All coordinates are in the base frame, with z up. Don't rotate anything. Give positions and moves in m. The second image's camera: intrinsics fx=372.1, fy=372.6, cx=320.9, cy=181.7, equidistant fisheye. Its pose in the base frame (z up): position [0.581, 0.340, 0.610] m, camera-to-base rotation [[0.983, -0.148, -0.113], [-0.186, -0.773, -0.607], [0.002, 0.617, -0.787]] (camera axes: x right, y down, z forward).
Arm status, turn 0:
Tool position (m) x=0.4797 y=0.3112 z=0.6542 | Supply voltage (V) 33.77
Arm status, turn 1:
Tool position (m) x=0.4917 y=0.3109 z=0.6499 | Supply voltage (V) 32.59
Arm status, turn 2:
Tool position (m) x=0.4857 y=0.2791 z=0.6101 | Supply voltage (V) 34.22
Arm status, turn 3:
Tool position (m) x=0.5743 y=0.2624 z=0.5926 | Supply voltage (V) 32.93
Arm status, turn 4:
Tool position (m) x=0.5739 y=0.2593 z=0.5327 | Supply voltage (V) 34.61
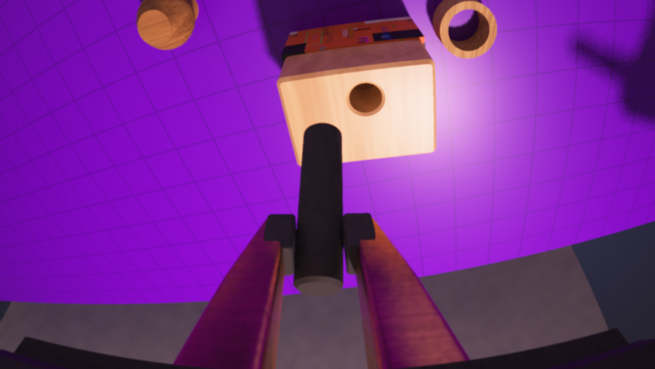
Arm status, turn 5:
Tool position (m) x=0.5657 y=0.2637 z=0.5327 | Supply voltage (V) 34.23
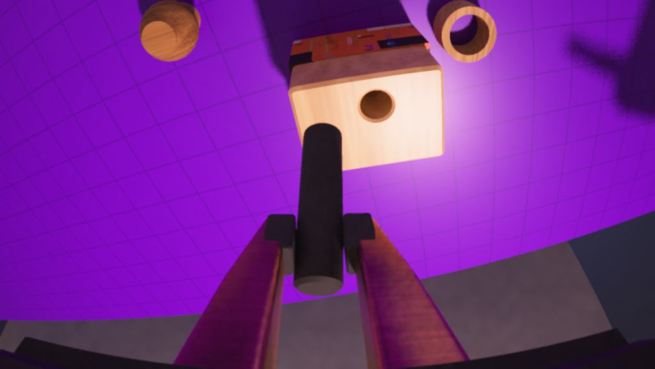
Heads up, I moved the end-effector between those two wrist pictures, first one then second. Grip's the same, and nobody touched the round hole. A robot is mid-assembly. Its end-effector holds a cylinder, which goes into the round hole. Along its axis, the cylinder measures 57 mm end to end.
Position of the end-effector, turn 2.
x=0.4857 y=0.2791 z=0.6101
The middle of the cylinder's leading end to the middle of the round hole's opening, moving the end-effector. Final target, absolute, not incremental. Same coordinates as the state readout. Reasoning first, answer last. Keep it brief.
Now at x=0.5657 y=0.2637 z=0.5327
Move by x=0.0230 y=-0.0125 z=-0.0390
x: 0.5657 + 0.0230 = 0.5887
y: 0.2637 - 0.0125 = 0.2512
z: 0.5327 - 0.0390 = 0.4937
Answer: x=0.5887 y=0.2512 z=0.4937
